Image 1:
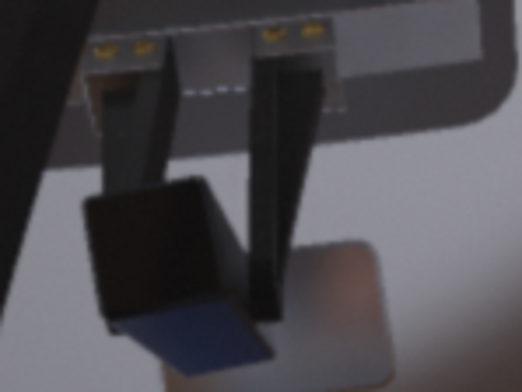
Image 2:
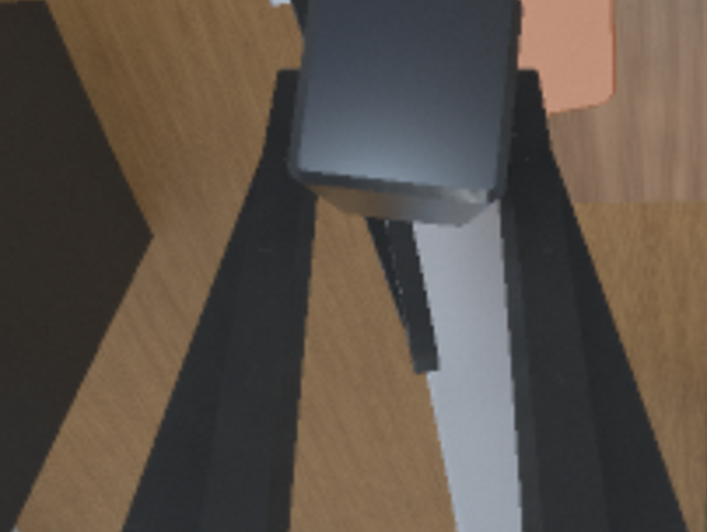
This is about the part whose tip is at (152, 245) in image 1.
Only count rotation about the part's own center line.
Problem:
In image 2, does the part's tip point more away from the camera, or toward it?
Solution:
away
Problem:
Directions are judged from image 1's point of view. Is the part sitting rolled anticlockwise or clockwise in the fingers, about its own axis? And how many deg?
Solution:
anticlockwise, 6.4 degrees
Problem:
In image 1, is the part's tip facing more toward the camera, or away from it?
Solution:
toward
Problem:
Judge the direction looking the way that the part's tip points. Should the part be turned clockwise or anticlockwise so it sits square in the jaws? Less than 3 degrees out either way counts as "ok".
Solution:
anticlockwise
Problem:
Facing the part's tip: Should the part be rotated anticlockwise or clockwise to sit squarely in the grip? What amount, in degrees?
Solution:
clockwise, 6.4 degrees
